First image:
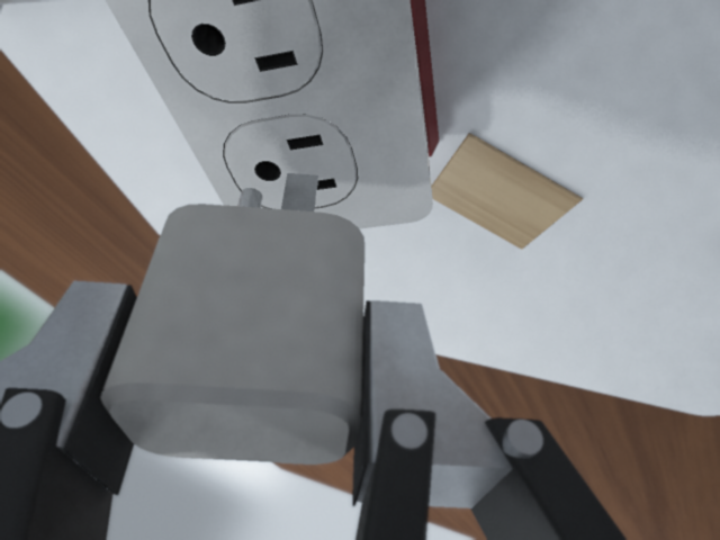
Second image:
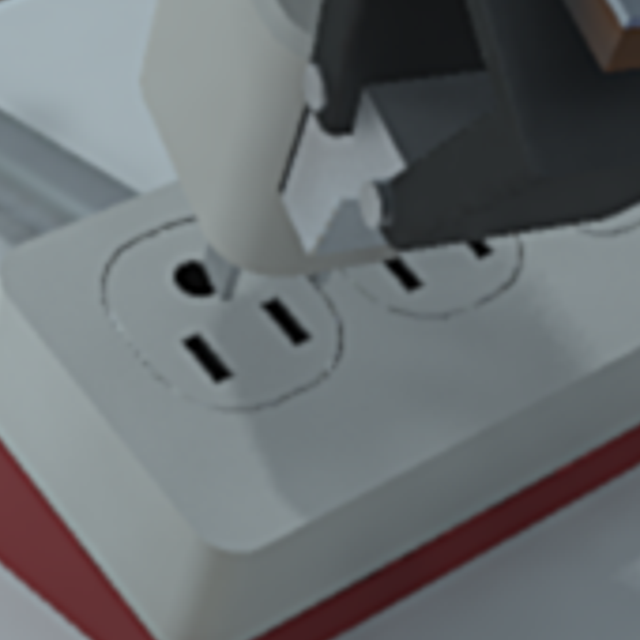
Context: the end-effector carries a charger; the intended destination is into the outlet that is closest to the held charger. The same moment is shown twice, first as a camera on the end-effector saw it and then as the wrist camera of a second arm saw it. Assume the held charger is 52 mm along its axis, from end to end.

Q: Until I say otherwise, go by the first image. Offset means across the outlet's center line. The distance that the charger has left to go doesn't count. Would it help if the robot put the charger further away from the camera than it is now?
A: Yes
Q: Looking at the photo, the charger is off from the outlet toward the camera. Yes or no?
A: Yes
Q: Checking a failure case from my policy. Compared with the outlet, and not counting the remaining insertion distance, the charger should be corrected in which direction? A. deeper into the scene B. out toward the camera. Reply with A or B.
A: A
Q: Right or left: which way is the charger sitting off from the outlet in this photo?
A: left
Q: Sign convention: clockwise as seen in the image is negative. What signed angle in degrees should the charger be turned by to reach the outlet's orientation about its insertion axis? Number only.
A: 16
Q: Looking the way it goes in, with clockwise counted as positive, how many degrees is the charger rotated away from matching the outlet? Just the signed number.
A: +16
